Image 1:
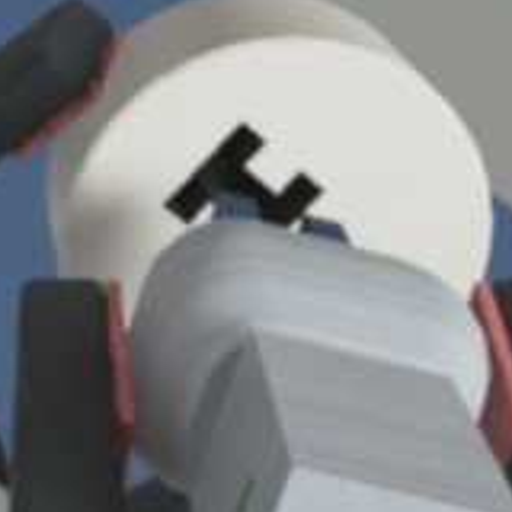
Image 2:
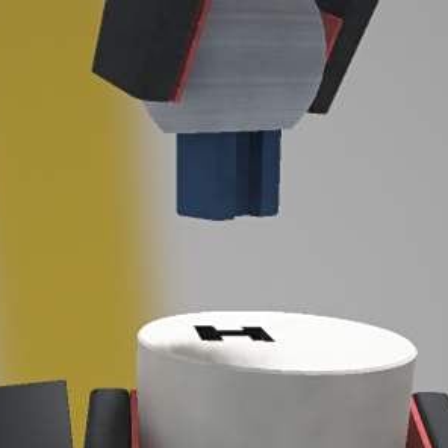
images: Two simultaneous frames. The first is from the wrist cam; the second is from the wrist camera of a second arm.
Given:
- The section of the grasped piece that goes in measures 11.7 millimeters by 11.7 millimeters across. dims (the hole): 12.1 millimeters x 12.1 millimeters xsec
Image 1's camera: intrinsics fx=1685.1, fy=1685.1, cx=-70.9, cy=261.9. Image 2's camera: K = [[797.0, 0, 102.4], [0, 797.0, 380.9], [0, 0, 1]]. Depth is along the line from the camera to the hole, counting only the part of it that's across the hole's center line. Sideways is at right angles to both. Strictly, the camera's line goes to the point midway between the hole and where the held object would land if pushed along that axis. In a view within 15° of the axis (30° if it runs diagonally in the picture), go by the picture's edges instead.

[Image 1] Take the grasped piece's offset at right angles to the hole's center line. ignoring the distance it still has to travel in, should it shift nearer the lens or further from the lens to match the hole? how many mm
further from the lens, 1.9 mm

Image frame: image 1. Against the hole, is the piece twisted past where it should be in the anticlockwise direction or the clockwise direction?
anticlockwise

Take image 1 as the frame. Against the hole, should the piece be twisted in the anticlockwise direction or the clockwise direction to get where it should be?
clockwise

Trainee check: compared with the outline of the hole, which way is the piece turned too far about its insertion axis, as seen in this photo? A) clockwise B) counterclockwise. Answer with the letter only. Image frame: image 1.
B

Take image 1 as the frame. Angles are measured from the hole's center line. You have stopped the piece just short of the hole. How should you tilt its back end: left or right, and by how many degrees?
Right, 2.8°

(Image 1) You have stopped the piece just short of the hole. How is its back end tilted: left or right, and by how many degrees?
Left, 2.8°

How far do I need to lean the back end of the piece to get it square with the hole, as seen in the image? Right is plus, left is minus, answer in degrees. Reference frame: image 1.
2.8°

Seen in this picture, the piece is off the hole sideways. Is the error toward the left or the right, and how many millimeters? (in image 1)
Toward the left, 1.4 mm

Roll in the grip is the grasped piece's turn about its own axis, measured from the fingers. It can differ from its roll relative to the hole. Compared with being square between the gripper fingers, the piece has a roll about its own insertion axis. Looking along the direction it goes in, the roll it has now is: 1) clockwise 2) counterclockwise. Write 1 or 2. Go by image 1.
1

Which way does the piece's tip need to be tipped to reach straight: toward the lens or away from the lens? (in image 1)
Toward the lens, by 1.9°.
